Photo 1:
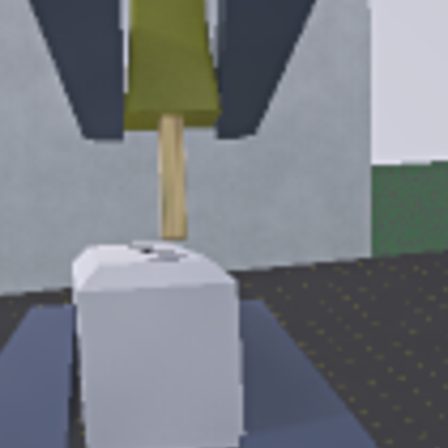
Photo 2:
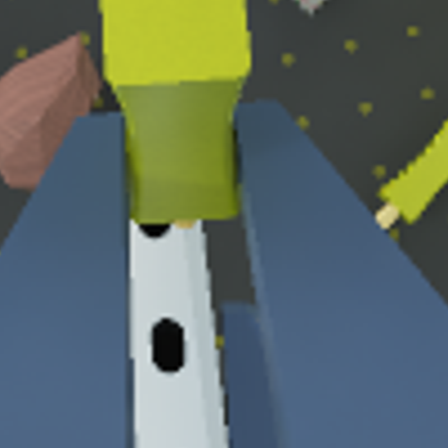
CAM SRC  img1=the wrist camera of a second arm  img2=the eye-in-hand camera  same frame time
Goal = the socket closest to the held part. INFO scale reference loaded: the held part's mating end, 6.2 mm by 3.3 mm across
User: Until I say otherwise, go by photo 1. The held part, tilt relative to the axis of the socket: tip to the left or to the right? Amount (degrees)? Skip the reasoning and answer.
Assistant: Left, 1°
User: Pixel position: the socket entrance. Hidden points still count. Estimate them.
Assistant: (145, 245)
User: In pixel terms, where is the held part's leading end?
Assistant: (174, 240)
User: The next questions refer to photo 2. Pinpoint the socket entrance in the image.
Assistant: (153, 212)
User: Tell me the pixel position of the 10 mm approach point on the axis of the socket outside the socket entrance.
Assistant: (148, 193)
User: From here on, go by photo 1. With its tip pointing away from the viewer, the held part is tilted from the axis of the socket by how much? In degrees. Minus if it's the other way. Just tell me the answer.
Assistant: -7
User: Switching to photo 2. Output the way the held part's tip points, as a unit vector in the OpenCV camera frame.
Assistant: [0.02, 0.42, 0.91]
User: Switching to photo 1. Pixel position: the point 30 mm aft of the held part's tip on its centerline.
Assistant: (166, 19)
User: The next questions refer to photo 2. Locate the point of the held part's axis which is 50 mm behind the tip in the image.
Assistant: (173, 18)
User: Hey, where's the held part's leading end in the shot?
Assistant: (183, 206)
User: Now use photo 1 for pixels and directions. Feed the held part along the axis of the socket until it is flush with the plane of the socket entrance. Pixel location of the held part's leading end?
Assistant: (174, 243)
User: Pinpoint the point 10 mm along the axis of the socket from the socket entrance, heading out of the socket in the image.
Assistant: (141, 169)
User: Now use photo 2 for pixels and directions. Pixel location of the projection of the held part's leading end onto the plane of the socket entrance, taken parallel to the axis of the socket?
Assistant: (183, 207)
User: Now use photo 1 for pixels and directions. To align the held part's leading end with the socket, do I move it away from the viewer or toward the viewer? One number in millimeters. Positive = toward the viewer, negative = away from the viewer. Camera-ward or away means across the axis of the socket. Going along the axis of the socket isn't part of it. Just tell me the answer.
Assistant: +0.4
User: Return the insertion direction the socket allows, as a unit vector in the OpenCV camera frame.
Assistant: [0.06, 0.99, 0.11]
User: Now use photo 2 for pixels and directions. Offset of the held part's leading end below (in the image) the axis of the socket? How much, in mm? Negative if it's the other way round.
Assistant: -0.5
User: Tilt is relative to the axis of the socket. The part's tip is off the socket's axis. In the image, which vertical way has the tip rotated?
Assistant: Down
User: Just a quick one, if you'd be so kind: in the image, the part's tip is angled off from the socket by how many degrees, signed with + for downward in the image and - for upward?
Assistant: +7°
